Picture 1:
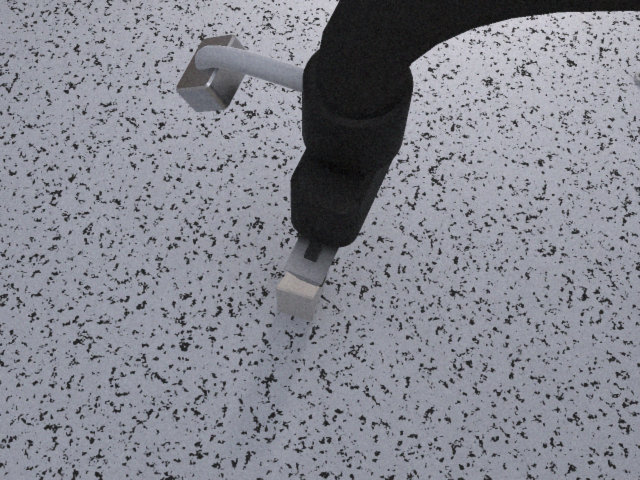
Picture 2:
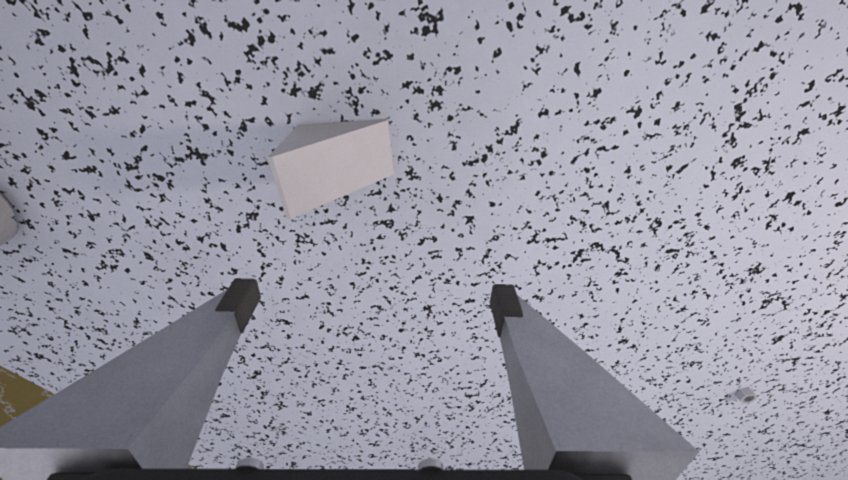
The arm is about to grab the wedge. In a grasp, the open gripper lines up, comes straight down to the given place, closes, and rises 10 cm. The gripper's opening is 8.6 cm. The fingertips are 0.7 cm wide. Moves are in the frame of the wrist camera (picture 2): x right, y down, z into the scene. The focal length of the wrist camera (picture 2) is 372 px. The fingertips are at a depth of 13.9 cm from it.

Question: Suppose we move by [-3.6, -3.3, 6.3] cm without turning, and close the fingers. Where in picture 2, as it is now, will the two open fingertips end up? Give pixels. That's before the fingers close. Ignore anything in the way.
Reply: [243, 212] and [403, 216]

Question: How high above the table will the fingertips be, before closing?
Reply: 2.1 cm

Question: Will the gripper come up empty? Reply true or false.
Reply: true
